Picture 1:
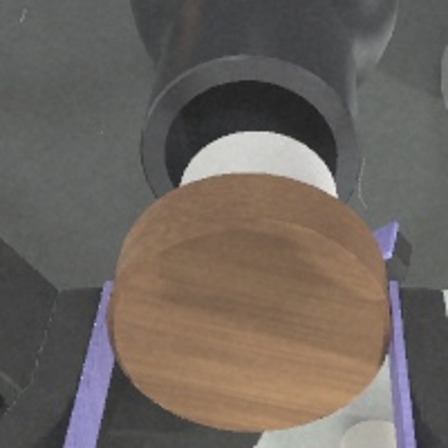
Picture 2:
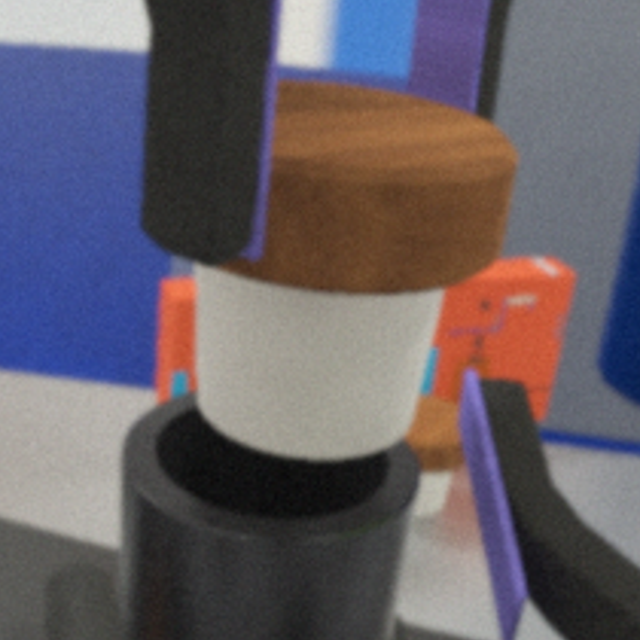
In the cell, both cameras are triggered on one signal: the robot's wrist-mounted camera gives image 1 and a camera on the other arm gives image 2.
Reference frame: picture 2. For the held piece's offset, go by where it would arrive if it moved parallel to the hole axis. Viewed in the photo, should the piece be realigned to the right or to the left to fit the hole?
Left
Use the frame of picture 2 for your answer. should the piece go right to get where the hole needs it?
no
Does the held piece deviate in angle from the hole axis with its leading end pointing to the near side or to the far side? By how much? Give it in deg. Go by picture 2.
0 degrees
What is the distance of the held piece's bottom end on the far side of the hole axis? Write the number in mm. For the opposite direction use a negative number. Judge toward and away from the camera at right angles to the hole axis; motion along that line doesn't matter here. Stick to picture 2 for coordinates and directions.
0
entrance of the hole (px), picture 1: [251, 159]
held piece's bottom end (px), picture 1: [258, 200]
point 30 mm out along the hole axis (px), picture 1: [240, 289]
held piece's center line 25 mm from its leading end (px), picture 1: [250, 314]
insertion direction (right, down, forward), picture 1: [0.00, -0.65, 0.76]
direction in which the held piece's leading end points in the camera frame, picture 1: [0.00, -0.66, 0.75]
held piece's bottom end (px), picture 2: [305, 402]
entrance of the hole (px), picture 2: [272, 452]
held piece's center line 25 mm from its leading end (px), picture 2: [331, 165]
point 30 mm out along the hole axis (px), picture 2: [299, 177]
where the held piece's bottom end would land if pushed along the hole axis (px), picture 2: [299, 457]
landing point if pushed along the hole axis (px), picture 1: [260, 175]
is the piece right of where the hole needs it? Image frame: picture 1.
yes
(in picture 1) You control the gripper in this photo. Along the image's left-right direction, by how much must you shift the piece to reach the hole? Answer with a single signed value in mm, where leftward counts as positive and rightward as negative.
+1 mm
